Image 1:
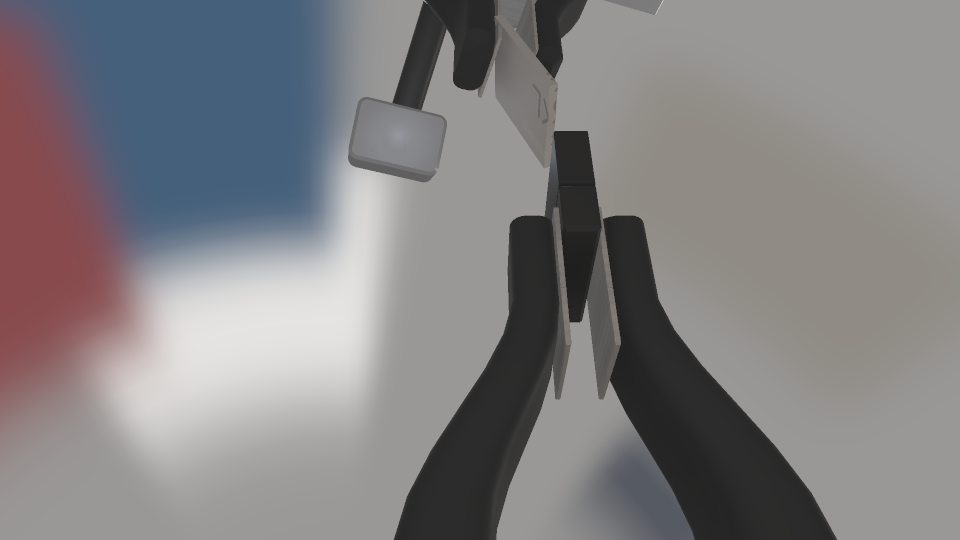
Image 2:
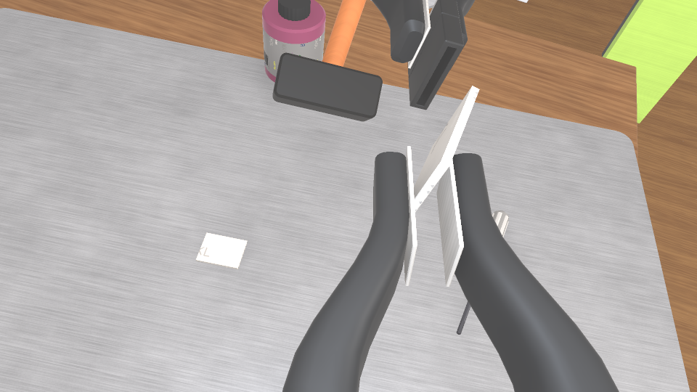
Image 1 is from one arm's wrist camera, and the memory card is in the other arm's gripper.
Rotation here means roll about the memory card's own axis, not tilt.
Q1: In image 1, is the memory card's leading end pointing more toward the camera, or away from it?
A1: Toward

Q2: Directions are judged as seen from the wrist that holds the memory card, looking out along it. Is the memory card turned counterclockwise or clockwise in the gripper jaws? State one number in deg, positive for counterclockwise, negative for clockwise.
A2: -18.9

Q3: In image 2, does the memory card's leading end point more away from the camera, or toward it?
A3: Away
